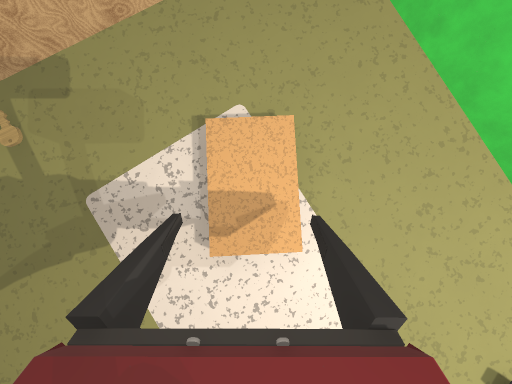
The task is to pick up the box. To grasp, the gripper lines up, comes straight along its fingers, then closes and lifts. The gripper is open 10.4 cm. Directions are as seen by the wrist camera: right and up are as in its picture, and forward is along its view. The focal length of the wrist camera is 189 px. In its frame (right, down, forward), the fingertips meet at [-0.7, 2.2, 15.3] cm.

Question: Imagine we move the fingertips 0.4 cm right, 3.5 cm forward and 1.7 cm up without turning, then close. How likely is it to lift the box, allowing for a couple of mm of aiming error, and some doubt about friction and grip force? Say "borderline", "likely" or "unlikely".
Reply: borderline

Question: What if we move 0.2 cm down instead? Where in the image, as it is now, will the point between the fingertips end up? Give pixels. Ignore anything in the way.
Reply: [246, 220]

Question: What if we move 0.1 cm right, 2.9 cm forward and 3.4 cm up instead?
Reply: [249, 178]
